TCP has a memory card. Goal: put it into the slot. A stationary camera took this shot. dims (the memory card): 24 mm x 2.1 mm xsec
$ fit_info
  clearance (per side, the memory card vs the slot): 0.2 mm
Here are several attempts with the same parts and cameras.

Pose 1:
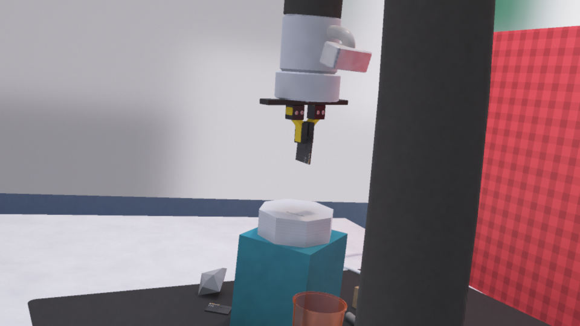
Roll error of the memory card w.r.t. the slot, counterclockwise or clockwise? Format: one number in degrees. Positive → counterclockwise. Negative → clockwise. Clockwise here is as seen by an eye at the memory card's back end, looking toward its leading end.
-18
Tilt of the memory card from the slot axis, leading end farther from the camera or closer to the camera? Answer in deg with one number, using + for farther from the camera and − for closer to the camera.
2
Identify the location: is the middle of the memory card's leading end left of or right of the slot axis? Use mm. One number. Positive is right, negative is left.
4
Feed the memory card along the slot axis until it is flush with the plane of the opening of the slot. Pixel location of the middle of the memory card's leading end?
(298, 214)
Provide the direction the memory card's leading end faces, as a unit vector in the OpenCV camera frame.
[-0.10, 0.97, 0.23]

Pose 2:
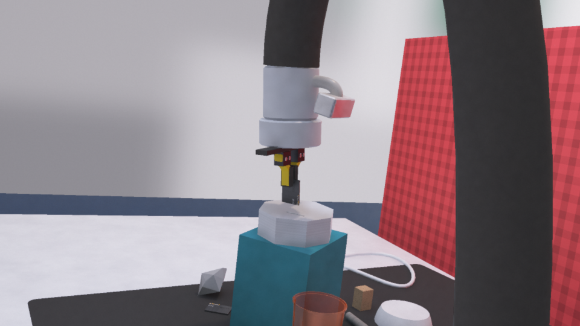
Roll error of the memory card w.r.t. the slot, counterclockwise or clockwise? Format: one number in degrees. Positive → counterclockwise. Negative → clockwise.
0
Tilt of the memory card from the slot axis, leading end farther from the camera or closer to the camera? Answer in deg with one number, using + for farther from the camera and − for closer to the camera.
5
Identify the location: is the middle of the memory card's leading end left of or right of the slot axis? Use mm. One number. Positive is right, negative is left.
-7
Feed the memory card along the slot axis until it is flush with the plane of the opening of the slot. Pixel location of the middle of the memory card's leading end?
(290, 209)
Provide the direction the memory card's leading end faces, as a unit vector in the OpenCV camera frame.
[-0.02, 0.96, 0.27]

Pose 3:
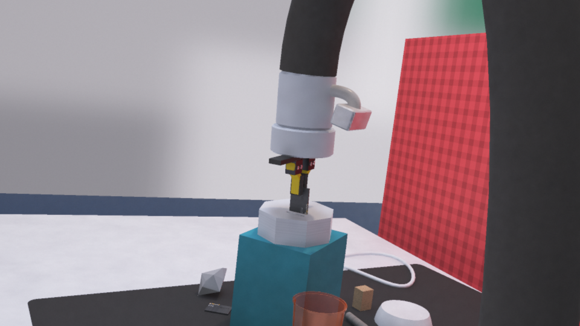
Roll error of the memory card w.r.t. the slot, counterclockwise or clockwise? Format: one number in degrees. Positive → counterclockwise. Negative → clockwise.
2
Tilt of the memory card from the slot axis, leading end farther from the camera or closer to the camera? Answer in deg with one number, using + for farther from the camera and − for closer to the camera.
0
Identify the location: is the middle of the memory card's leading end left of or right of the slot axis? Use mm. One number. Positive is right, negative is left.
4
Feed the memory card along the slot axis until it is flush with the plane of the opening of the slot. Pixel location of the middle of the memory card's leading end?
(298, 213)
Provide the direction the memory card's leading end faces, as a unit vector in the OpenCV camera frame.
[-0.08, 0.98, 0.20]

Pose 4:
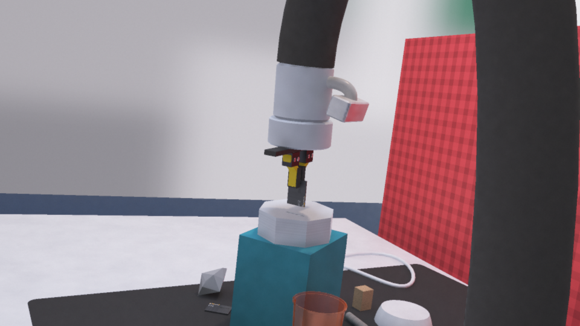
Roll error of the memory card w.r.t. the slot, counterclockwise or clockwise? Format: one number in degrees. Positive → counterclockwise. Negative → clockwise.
0
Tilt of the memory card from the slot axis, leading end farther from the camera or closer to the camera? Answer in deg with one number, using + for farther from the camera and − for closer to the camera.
0
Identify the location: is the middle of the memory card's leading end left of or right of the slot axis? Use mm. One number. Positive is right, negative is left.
0
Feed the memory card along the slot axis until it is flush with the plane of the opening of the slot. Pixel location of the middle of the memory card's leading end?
(295, 213)
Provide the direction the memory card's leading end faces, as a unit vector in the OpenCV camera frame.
[-0.08, 0.98, 0.20]

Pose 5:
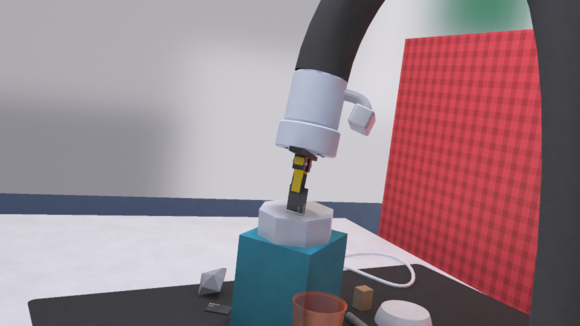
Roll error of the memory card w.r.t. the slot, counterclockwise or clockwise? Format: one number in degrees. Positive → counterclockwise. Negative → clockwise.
1
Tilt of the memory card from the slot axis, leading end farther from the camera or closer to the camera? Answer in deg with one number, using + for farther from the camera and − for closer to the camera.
3
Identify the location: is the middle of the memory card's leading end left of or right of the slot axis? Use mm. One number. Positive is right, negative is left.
0
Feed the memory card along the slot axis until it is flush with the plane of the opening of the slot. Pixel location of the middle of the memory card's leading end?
(295, 213)
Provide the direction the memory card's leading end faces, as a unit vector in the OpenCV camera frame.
[-0.14, 0.96, 0.24]

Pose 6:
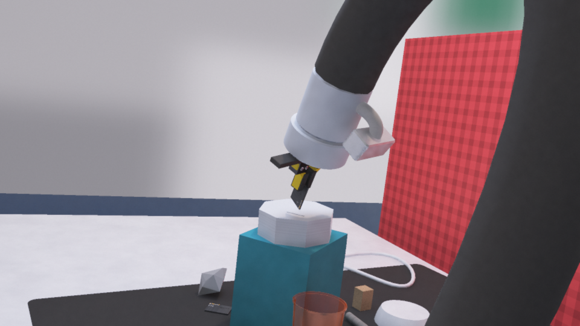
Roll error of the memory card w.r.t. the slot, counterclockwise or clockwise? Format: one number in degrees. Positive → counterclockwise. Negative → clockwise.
-29
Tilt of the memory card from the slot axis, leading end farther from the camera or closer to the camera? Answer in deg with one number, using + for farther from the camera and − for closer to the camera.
19
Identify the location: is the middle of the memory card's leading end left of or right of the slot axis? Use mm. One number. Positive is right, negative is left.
-1
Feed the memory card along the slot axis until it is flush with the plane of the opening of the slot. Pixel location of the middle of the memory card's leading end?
(294, 215)
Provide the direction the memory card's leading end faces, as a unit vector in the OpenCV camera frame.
[-0.30, 0.82, 0.49]

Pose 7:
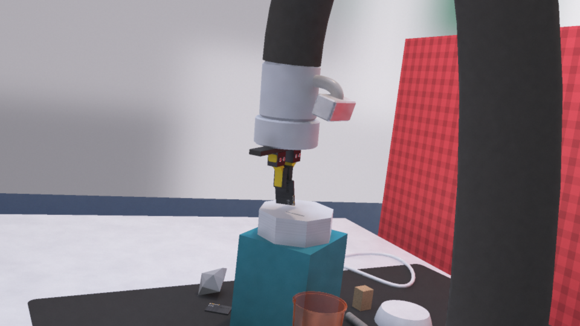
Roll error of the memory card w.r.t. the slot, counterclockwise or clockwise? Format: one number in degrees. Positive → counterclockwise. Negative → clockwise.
9
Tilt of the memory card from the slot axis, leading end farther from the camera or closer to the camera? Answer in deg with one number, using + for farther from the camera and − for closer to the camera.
10
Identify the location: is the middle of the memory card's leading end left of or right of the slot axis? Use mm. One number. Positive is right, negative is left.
-13
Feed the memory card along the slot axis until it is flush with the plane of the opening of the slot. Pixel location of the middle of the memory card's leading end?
(284, 213)
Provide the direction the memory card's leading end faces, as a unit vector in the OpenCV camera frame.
[0.04, 0.93, 0.36]

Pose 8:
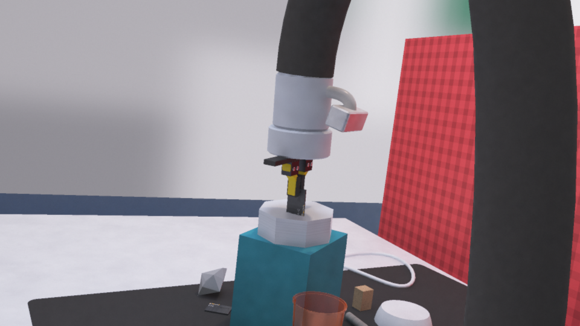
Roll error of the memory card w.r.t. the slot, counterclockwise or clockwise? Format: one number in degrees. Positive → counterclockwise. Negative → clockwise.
0
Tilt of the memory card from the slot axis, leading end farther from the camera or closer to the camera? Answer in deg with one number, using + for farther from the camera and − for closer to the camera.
0
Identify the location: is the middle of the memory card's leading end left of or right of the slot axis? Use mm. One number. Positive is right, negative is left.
0
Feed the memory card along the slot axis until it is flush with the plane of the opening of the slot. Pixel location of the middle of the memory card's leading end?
(295, 213)
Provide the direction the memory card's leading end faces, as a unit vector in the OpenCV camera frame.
[-0.07, 0.98, 0.20]
